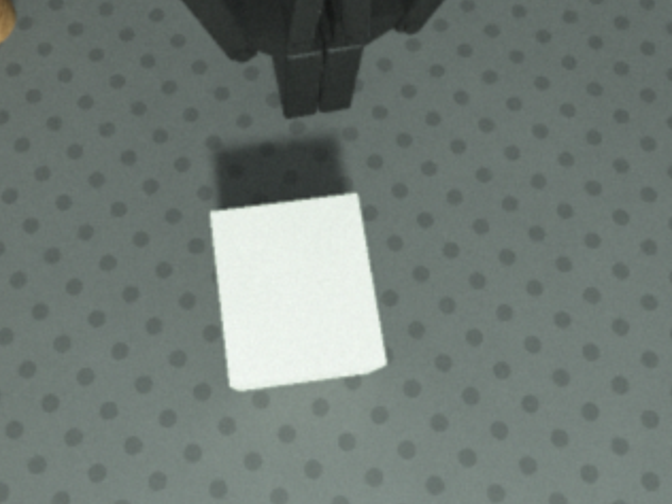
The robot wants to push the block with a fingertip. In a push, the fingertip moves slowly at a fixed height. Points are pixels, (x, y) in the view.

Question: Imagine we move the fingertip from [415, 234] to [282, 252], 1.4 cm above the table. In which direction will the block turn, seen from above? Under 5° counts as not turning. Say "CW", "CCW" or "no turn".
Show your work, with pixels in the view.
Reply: In the view, it goes mostly left.
The center of mass is at [294, 298].
The push's line passes above the center of mass.
Pushing left, above the center of mass, turns it counterclockwise.
Answer: CCW
